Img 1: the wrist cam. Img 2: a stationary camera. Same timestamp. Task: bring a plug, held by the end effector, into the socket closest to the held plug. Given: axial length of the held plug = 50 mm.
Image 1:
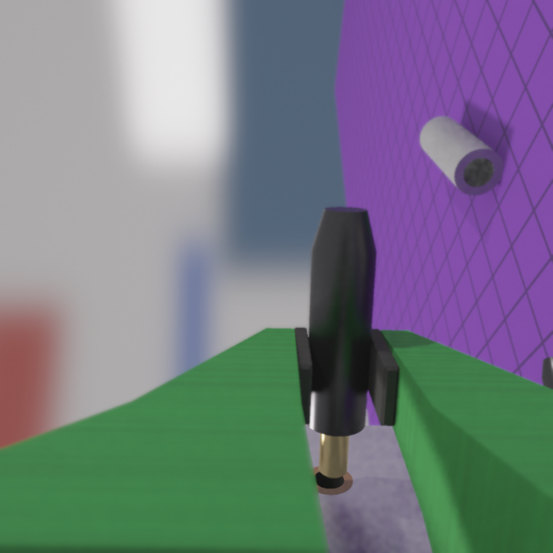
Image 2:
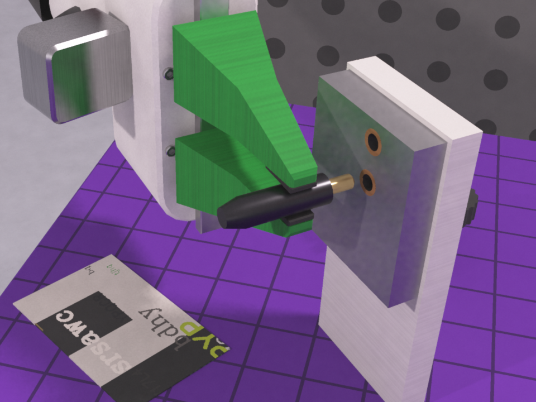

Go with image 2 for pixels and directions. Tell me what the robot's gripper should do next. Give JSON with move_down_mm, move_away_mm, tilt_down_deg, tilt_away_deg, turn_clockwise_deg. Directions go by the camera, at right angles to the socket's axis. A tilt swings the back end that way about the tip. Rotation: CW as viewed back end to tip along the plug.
{"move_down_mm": 2.2, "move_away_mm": -3.0, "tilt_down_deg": 0, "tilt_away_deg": -1, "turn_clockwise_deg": 0}
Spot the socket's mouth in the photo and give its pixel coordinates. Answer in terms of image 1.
(328, 479)
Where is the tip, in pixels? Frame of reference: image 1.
(332, 472)
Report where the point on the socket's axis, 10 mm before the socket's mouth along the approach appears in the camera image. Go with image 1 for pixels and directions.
(330, 434)
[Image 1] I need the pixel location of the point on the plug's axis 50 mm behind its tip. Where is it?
(345, 210)
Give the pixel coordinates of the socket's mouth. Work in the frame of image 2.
(367, 182)
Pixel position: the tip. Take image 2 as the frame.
(351, 180)
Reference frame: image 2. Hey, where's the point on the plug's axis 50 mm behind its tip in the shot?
(222, 218)
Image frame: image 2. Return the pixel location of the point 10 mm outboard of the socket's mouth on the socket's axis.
(343, 189)
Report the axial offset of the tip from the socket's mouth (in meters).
0.0042 m
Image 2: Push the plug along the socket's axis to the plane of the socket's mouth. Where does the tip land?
(361, 177)
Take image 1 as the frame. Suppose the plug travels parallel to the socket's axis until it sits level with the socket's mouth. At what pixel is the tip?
(332, 491)
